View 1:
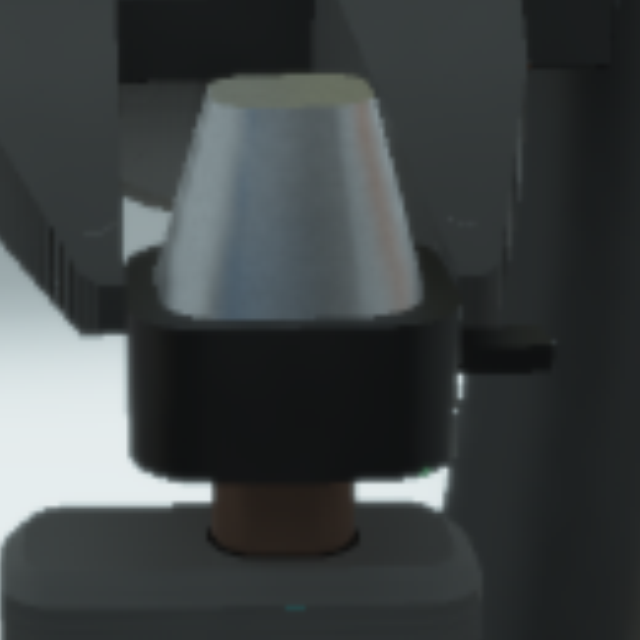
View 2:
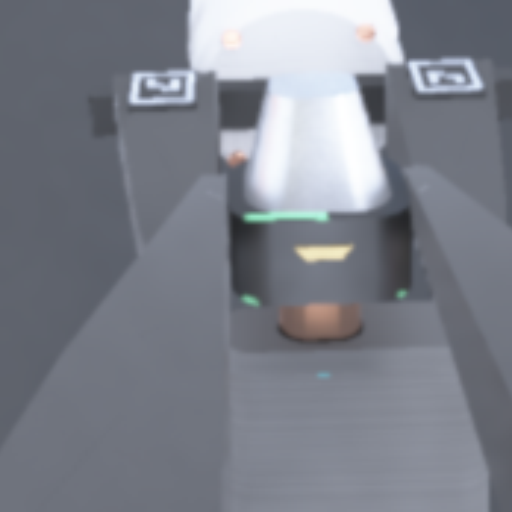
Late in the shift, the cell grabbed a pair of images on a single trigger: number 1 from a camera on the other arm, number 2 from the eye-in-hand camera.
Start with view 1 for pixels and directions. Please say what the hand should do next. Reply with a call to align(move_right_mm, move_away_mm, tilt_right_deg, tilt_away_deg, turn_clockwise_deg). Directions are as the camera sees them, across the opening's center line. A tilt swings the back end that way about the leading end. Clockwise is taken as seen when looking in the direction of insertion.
align(0.0, 0.0, 0, 0, 0)
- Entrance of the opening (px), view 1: [282, 535]
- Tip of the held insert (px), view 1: [282, 533]
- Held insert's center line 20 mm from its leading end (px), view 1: [285, 320]
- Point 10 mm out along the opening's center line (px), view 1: [284, 431]
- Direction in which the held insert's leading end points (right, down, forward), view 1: [0.04, 0.93, 0.38]
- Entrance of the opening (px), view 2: [320, 326]
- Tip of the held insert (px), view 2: [320, 325]
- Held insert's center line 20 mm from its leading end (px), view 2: [316, 206]
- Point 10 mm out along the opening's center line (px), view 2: [318, 267]
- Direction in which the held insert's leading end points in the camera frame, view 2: [0.06, 0.97, 0.22]
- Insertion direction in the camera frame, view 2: [0.06, 0.97, 0.22]
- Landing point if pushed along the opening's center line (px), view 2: [320, 326]
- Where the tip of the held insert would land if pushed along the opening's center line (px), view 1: [282, 535]

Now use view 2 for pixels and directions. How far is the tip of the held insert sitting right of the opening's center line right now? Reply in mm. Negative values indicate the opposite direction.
0.0

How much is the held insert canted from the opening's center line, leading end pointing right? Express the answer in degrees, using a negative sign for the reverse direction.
0
